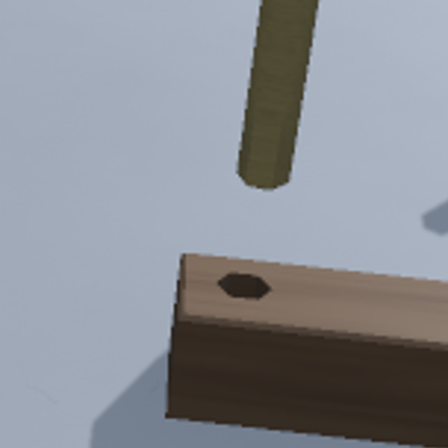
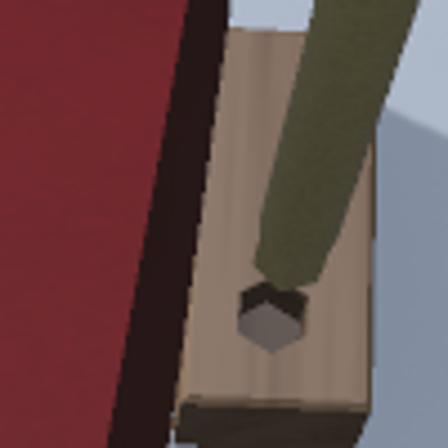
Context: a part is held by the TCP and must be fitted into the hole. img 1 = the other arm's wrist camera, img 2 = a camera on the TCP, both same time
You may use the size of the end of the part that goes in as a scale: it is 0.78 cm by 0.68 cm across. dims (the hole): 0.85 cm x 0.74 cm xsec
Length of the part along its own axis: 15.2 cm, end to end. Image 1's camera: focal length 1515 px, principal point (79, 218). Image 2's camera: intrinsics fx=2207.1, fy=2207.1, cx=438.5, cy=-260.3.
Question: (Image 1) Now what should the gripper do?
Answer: Roll the part 12 degrees counterclockwise, as seen from its top. Then guide it straight in.
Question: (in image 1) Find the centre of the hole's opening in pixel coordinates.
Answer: (244, 286)
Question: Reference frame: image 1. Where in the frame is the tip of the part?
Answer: (262, 180)
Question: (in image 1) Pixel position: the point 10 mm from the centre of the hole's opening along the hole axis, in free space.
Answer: (253, 227)
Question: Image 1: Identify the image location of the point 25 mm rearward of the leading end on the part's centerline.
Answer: (287, 17)
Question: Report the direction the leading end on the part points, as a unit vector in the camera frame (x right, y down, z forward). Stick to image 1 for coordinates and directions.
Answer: [-0.08, 0.88, 0.46]
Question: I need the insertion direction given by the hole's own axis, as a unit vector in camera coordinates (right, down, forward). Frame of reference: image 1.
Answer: [-0.08, 0.88, 0.46]
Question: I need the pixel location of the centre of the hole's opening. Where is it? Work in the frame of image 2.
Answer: (273, 314)
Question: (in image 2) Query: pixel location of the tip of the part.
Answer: (290, 256)
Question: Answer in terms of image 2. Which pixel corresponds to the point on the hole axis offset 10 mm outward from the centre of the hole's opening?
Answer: (282, 284)
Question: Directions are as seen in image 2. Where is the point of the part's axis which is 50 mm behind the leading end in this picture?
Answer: (351, 53)
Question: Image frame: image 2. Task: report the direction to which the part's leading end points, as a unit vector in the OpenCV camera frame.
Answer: [-0.16, 0.52, 0.84]
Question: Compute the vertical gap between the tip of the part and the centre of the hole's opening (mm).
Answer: 17.8 mm
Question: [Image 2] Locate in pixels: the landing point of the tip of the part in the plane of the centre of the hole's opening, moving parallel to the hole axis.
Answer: (273, 311)
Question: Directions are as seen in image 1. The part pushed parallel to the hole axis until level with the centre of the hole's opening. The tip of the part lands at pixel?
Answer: (246, 286)
